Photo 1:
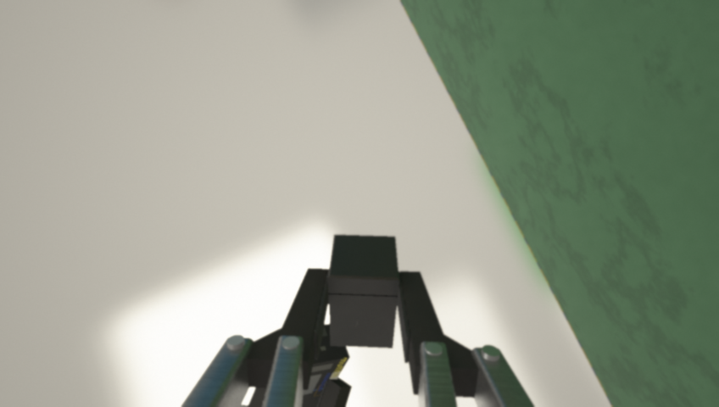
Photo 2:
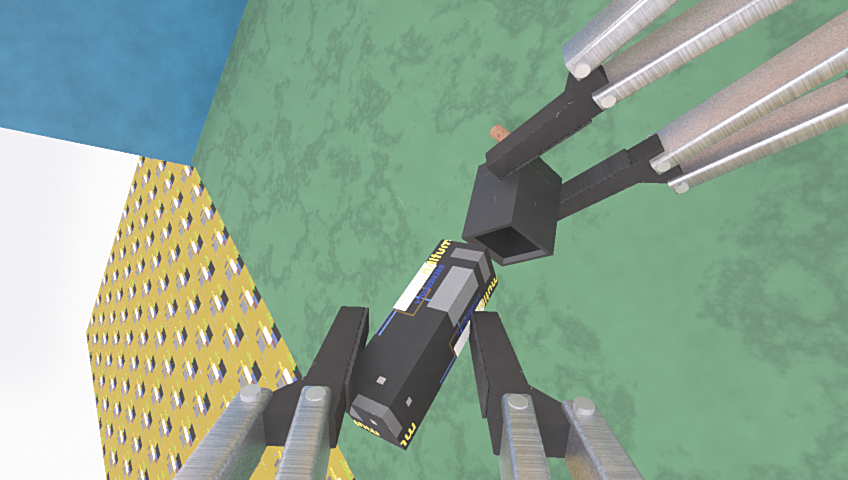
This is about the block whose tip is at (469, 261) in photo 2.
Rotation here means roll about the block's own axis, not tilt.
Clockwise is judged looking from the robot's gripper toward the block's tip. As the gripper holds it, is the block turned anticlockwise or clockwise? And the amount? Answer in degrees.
anticlockwise, 22°
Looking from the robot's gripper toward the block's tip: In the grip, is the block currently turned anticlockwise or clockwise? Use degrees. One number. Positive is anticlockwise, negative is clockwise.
22
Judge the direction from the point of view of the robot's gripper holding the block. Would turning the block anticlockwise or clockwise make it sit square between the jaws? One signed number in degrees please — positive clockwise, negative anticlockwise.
22
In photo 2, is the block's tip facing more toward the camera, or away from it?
away
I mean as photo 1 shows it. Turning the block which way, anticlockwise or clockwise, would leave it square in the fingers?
anticlockwise
